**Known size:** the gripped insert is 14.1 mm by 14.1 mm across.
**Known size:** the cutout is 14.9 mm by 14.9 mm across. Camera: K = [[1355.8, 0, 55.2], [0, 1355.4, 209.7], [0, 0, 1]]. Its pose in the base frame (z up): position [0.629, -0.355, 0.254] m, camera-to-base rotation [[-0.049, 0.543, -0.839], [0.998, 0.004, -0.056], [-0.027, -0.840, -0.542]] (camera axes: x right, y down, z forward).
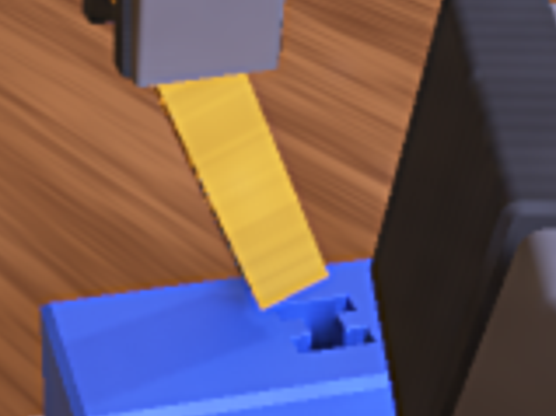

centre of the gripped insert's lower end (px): (281, 271)
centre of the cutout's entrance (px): (323, 323)
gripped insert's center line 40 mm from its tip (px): (213, 116)
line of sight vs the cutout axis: 53°
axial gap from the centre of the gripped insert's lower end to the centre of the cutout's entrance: 6.5 mm
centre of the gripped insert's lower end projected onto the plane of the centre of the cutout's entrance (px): (279, 298)
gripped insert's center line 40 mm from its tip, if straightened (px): (295, 86)

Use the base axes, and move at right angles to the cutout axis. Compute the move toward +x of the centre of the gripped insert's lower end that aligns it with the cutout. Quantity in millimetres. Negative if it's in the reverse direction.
7.6

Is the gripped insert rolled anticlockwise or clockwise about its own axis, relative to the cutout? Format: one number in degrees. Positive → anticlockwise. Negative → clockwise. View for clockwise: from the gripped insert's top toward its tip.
2

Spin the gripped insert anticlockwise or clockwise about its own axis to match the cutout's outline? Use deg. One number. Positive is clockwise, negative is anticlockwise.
2

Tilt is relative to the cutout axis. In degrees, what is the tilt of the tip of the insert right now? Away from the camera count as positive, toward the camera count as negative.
+12°

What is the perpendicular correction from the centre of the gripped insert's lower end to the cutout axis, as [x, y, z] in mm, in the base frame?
[7.6, 7.6, 0.0]

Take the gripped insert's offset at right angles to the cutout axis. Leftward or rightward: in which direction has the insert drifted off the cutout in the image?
Leftward

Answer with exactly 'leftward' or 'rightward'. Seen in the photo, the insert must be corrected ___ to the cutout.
rightward

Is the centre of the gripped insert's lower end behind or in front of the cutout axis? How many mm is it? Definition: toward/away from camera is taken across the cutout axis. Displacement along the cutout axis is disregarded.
behind, 6.4 mm

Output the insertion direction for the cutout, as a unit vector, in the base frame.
[0.00, 0.00, -1.00]

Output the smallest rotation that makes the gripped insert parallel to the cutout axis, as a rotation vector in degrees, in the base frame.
[-21, -8, 0]

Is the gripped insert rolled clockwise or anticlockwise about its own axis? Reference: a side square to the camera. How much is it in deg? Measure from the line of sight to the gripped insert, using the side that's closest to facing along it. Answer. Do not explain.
anticlockwise, 6°

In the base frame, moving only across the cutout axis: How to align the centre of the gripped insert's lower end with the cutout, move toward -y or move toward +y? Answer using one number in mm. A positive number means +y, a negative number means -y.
7.6
